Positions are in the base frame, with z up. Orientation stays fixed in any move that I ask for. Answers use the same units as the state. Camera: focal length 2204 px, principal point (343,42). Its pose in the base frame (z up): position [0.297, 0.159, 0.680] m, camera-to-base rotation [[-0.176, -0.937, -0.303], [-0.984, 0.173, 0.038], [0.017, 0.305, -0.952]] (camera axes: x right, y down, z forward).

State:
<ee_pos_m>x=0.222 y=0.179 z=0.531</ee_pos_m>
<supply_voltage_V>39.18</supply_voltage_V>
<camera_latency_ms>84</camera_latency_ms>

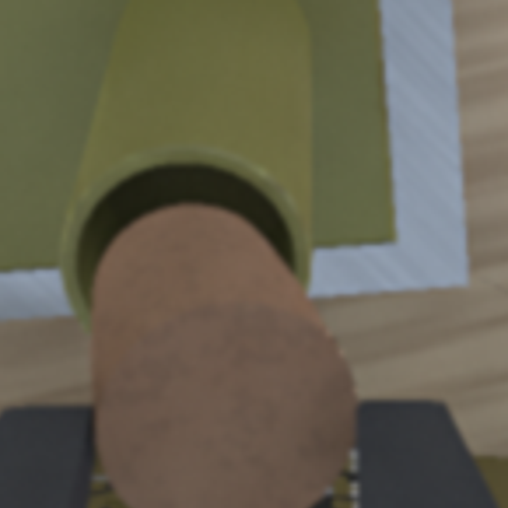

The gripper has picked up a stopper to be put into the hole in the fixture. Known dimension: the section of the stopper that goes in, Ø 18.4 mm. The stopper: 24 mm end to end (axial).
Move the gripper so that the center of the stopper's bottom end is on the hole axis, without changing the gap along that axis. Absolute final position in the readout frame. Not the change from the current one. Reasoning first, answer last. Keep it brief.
Now at x=0.222 y=0.179 z=0.531
Move by x=-0.001 y=0.001 z=0.000
x: 0.222 - 0.001 = 0.221
y: 0.179 + 0.001 = 0.180
z: 0.531 + 0.000 = 0.531
So: x=0.221 y=0.180 z=0.531

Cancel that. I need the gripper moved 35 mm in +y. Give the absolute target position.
x=0.222 y=0.214 z=0.531
